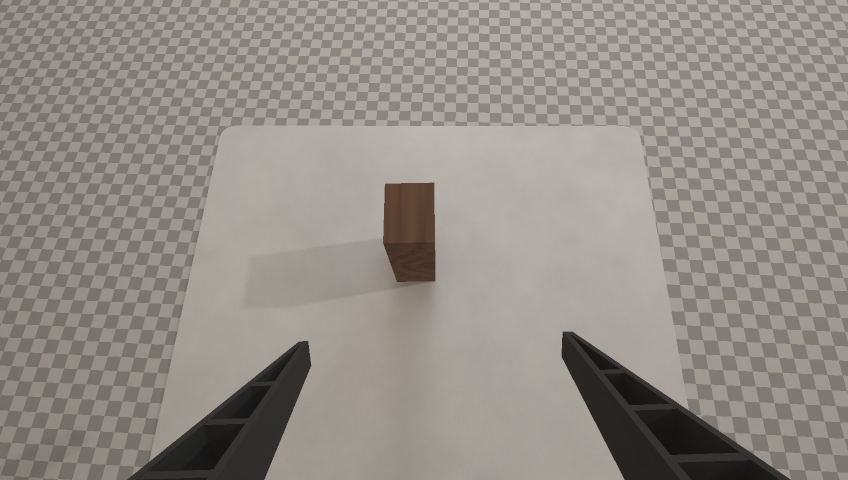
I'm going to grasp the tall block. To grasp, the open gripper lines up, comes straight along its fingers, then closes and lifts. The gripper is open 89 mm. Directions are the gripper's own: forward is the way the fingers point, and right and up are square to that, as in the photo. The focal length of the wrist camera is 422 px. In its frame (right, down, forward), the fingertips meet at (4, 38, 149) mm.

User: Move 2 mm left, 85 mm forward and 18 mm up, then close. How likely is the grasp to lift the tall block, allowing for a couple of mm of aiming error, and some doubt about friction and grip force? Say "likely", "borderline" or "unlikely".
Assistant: likely
